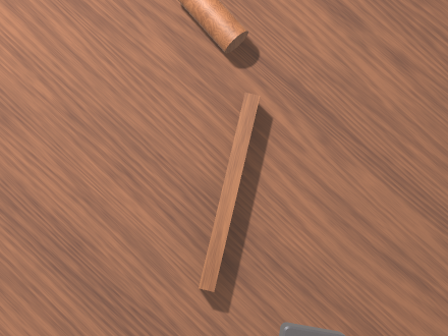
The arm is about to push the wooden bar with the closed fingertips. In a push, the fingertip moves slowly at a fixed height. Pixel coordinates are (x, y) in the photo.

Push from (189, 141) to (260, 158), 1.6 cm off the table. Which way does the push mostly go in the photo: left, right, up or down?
right

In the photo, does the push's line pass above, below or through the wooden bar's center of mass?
Above it

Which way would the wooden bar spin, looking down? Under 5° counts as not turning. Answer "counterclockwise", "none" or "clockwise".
clockwise
